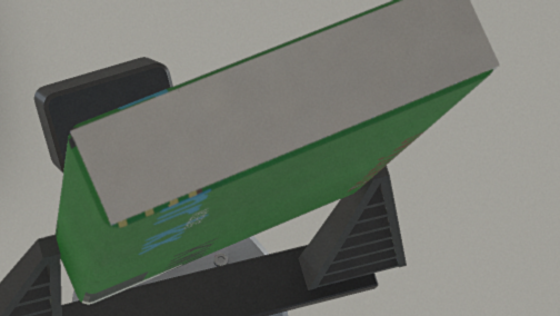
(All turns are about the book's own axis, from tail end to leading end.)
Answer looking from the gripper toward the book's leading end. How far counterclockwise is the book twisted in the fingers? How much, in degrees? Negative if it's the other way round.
-9

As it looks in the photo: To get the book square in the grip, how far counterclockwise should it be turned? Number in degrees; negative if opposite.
-9

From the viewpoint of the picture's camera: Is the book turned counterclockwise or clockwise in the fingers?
counterclockwise
